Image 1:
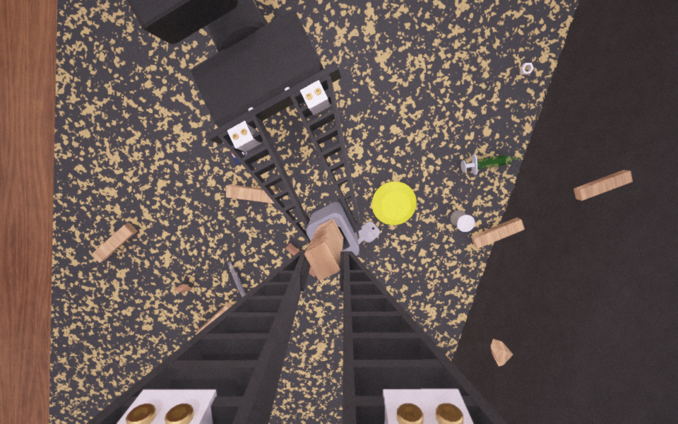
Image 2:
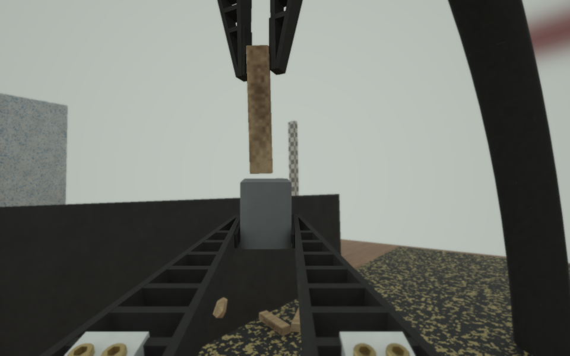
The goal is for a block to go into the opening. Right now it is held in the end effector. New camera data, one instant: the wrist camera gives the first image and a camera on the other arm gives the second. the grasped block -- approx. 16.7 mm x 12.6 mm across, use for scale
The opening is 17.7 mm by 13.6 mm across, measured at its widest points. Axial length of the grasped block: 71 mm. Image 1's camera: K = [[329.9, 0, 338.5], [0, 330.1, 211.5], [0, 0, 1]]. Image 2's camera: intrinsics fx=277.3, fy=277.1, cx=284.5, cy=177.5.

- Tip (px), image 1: [330, 232]
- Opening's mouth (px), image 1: [337, 240]
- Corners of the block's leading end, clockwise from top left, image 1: [317, 226], [333, 218], [344, 238], [328, 246]
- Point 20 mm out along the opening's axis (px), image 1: [336, 250]
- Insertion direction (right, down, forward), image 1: [0.01, -0.24, 0.97]
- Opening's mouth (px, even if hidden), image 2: [261, 179]
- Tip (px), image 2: [261, 173]
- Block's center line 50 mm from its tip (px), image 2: [259, 87]
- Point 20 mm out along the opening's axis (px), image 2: [261, 147]
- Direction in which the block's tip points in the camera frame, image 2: [0.02, 1.00, 0.05]
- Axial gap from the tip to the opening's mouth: 3.6 mm
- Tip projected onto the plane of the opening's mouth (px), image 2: [261, 179]
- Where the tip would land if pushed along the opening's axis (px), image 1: [331, 231]

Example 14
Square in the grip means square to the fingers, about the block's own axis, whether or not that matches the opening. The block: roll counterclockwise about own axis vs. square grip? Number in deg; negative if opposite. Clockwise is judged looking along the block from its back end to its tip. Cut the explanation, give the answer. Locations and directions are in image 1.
27

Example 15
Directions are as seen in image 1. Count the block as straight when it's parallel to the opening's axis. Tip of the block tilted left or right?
Right

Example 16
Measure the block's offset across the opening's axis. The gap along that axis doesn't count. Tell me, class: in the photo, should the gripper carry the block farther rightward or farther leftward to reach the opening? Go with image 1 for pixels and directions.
It should carry it farther rightward.

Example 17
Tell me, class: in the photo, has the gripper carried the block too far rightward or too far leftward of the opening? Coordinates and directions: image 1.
It has carried it too far leftward.

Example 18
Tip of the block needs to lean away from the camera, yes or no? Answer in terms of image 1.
No

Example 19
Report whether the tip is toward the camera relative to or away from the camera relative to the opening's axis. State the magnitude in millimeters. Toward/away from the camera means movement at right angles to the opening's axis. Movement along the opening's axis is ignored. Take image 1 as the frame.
Toward, 6.8 mm

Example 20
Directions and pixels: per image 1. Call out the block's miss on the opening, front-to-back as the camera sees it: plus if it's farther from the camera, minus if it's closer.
-6.8 mm

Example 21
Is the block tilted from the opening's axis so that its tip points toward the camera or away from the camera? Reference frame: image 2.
Away
